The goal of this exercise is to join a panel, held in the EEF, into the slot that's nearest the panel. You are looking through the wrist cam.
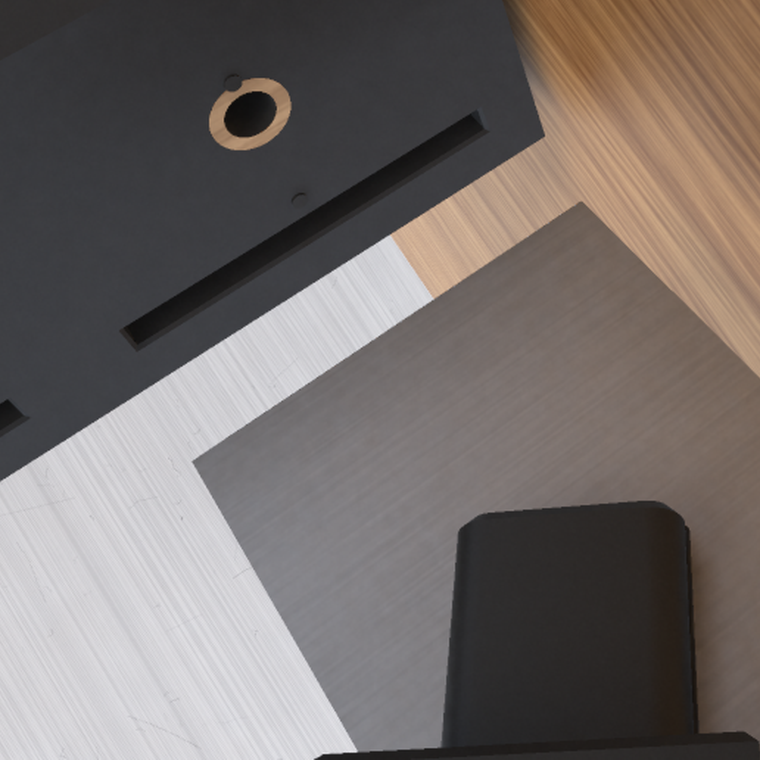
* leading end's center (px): [399, 330]
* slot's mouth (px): [314, 225]
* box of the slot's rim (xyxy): [124, 111, 486, 347]
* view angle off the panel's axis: 52.4°
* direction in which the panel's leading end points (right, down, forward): [-0.58, -0.56, 0.59]
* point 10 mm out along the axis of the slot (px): [350, 275]
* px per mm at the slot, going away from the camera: 5.7
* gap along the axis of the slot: 26.2 mm
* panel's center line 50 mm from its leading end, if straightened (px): [680, 714]
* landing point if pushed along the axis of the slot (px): [295, 189]

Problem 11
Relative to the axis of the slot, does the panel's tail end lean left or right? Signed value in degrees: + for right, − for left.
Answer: 1.3

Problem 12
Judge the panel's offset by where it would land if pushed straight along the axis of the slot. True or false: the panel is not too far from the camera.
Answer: True

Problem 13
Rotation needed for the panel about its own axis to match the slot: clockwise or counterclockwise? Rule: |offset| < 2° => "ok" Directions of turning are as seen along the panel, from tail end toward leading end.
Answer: ok

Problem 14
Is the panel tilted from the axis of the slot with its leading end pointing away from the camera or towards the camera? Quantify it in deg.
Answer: towards, 0.4°
